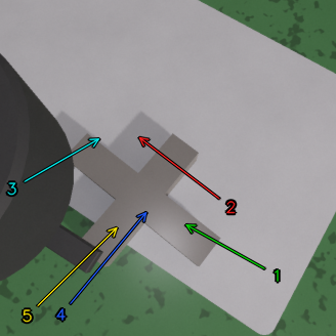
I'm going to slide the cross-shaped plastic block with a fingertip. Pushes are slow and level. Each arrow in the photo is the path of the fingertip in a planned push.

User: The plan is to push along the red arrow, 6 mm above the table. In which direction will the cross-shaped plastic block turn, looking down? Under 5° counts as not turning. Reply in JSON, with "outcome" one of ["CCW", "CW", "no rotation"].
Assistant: {"outcome": "CCW"}
